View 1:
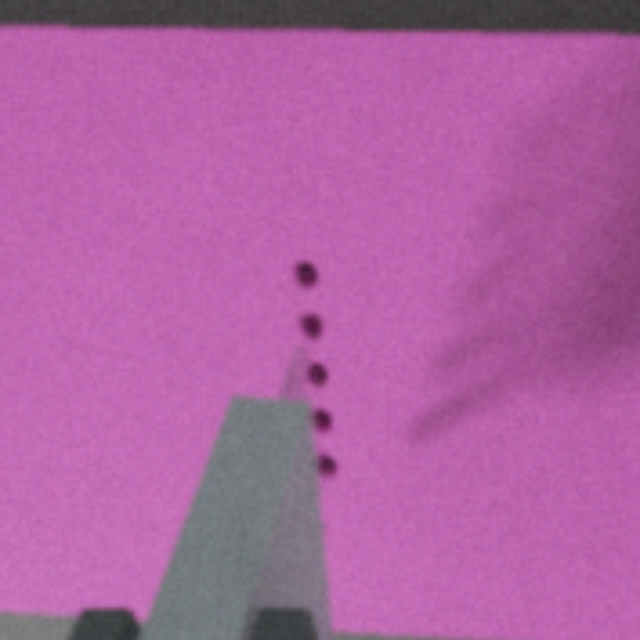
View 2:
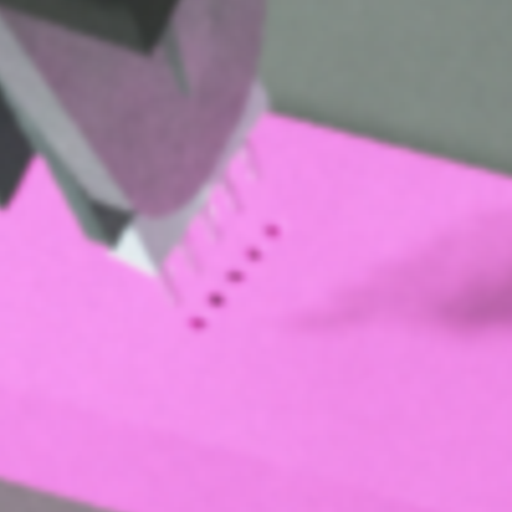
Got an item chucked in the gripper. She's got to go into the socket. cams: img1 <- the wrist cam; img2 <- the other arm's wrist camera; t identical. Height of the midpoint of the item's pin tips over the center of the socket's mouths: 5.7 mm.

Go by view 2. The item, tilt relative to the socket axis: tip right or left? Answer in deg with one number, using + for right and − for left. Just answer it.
7
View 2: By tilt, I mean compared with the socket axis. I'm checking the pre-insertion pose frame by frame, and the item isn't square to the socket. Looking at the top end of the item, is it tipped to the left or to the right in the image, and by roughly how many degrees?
To the left, about 7°
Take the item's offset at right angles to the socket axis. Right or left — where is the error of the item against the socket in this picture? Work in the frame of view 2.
Left
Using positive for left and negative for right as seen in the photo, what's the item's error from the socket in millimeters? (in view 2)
+1 mm
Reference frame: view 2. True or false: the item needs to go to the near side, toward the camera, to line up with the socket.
False
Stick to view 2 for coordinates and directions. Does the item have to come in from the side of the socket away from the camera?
No
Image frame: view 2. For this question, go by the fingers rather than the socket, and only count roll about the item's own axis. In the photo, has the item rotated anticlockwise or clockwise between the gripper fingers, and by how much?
It has rotated 6° clockwise between the fingers.
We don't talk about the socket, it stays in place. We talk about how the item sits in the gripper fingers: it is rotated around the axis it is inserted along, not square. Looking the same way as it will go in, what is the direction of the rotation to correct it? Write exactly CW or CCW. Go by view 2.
CCW
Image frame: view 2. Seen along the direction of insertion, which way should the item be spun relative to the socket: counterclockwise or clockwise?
It should be spun counterclockwise.
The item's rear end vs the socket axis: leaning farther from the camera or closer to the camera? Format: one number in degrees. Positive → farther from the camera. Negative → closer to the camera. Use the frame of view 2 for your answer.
-21
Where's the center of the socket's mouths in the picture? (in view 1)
[316, 373]
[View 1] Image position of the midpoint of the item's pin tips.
[311, 445]
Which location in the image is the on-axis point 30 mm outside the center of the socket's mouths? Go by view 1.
[39, 490]
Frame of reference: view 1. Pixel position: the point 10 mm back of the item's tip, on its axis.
[278, 557]
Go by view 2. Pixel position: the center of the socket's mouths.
[237, 275]
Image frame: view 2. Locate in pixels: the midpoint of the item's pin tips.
[218, 237]
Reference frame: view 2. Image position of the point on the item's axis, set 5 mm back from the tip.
[199, 198]
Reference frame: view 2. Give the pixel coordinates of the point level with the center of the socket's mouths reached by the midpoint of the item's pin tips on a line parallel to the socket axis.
[233, 305]
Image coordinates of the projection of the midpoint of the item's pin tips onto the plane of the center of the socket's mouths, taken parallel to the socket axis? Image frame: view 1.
[343, 426]
